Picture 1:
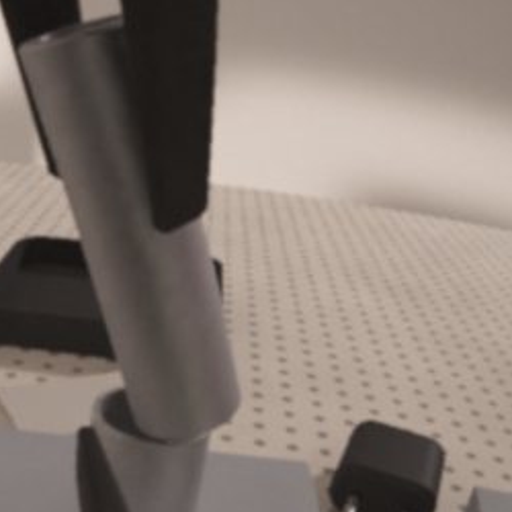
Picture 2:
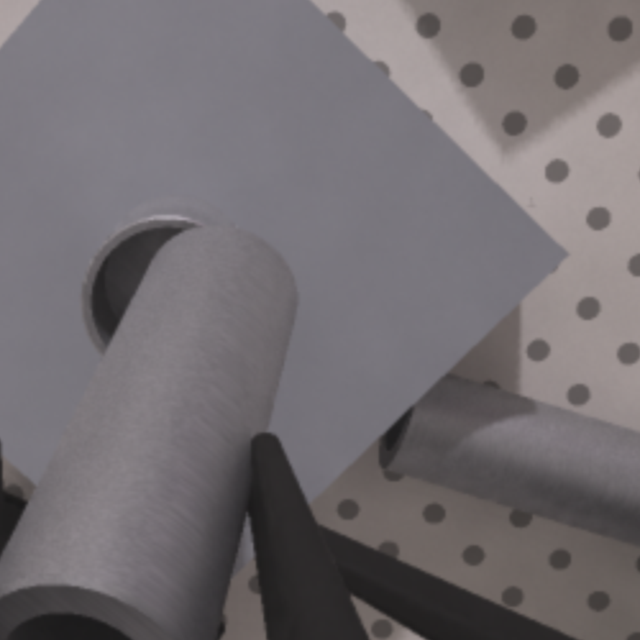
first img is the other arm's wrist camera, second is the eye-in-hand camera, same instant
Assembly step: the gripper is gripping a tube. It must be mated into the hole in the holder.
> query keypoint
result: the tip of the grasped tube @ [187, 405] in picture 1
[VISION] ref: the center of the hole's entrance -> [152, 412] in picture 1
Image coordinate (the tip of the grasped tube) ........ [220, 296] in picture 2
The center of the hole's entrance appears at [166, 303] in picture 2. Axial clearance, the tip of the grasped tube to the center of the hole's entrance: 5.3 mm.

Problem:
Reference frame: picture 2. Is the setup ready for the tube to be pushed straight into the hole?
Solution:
Not yet. Tilt the tube's tail end 9° right and 17° up in the image, pivoting on its leading end. Shift the tube 9 mm left and 2 mm down in the image. Then slide it straight in.
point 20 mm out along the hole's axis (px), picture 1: [162, 332]
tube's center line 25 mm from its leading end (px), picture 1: [162, 306]
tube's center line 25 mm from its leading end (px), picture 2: [190, 376]
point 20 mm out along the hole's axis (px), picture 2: [160, 326]
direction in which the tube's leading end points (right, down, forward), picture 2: [0.23, -0.50, 0.83]
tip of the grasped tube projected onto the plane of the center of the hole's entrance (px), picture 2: [220, 291]
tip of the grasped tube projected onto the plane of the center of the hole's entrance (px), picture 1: [184, 426]
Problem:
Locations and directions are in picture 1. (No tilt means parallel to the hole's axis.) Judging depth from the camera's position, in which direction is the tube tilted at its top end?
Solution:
Toward the camera's position
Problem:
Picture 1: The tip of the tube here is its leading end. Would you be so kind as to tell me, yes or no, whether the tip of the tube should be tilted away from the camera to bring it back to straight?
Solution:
No
